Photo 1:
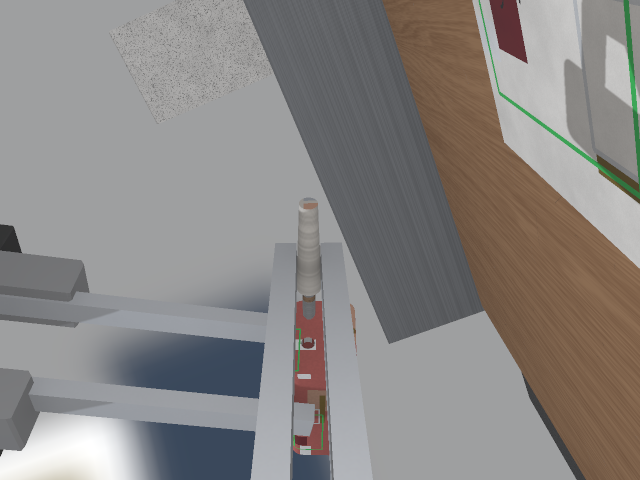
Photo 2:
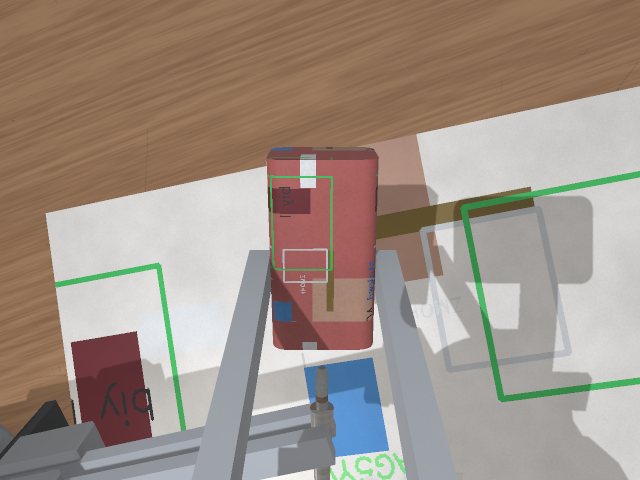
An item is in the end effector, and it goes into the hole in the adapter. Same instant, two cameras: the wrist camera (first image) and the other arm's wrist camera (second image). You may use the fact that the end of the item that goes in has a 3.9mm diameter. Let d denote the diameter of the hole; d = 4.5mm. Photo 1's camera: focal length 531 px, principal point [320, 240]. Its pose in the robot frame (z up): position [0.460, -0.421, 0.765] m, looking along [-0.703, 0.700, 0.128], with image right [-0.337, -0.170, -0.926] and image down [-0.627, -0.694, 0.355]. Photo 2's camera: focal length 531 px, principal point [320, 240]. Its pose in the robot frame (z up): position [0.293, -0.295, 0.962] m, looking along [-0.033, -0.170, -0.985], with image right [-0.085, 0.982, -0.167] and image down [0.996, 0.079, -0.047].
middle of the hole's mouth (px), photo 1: [308, 342]
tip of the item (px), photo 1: [309, 316]
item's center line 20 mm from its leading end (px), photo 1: [308, 273]
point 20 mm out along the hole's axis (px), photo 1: [307, 303]
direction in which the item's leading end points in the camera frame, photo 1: [-0.01, 0.73, 0.69]
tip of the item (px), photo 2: [321, 367]
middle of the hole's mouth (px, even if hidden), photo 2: [312, 339]
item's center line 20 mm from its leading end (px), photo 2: [321, 421]
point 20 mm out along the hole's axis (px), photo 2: [313, 395]
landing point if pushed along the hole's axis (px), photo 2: [321, 338]
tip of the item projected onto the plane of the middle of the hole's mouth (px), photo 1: [309, 335]
